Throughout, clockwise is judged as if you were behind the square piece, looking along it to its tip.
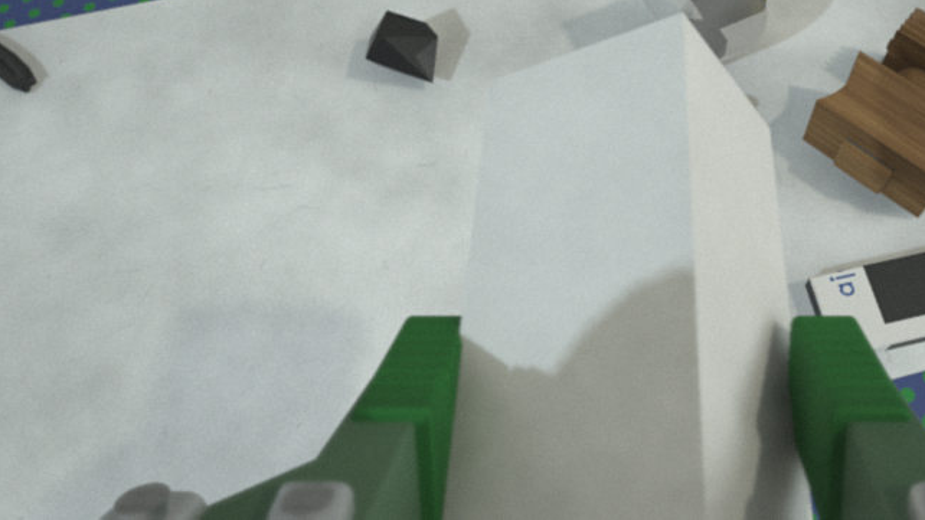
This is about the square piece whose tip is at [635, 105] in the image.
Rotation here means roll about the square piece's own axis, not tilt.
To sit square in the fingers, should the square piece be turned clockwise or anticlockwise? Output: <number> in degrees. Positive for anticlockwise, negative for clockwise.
-29
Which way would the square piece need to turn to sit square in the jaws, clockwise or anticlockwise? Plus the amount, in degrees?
29 degrees clockwise
